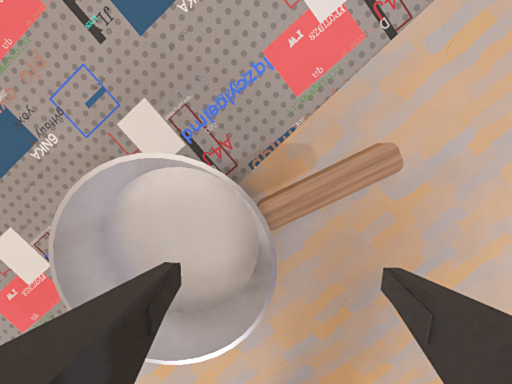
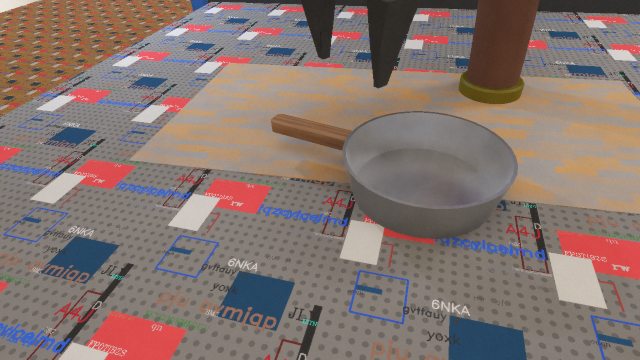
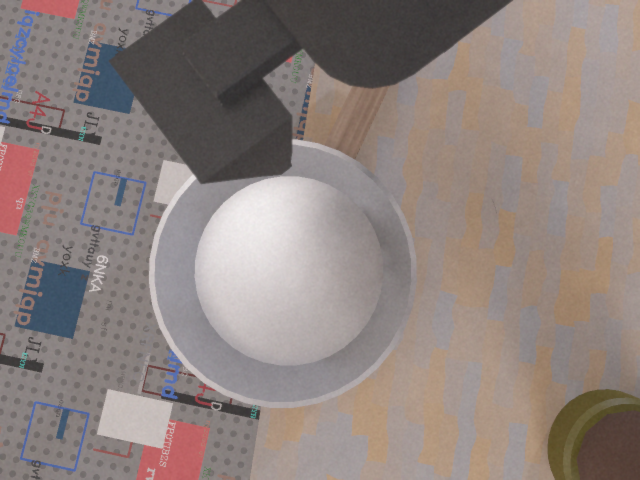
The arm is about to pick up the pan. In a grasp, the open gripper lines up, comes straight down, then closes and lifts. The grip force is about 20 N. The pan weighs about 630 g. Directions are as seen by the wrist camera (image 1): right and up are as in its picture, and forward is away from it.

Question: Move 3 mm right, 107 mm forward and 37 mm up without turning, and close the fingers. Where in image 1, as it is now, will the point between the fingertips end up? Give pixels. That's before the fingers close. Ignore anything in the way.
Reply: (271, 191)

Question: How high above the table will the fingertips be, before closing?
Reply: 4 mm

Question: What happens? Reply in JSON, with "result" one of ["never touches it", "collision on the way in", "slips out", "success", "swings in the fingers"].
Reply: {"result": "collision on the way in"}

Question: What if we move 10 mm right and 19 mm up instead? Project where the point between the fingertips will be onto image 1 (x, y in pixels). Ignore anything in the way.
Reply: (305, 231)

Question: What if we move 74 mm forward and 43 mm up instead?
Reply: (270, 182)

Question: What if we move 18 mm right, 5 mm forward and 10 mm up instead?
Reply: (319, 248)

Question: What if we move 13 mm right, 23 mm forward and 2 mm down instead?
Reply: (300, 263)

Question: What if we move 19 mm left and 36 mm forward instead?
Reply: (241, 253)

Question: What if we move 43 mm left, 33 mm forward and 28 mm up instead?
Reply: (198, 205)

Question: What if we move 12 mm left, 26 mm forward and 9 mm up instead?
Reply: (253, 242)

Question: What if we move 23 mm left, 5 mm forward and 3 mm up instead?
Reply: (229, 264)
